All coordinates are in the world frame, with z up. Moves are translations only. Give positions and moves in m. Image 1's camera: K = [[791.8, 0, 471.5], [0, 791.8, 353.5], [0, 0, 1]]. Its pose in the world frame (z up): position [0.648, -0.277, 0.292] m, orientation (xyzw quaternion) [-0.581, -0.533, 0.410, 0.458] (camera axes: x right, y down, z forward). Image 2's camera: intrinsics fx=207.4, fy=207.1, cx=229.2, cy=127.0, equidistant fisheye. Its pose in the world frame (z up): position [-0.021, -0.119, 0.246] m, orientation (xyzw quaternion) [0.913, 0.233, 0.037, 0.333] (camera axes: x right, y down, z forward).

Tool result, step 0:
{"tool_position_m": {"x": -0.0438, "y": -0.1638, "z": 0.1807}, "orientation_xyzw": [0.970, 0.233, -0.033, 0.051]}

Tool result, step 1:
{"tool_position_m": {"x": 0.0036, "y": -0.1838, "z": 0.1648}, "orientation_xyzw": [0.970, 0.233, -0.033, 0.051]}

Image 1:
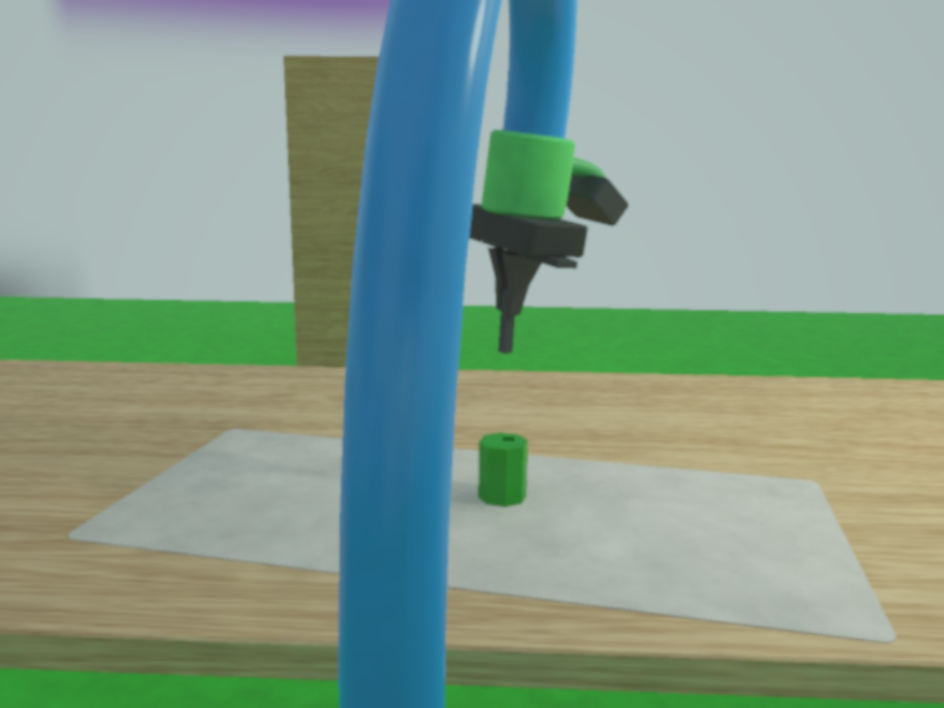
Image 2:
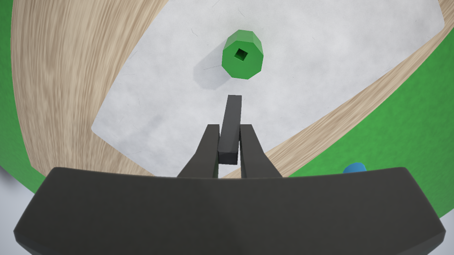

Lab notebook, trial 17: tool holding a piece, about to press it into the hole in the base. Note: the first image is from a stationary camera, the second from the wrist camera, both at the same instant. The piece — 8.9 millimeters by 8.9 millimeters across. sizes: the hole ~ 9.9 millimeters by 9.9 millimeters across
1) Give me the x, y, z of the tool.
{"x": 0.0036, "y": -0.1838, "z": 0.1648}
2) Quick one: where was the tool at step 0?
{"x": -0.0438, "y": -0.1638, "z": 0.1807}
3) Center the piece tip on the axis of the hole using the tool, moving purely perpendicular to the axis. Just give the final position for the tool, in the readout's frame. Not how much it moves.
{"x": 0.0020, "y": -0.1790, "z": 0.1648}
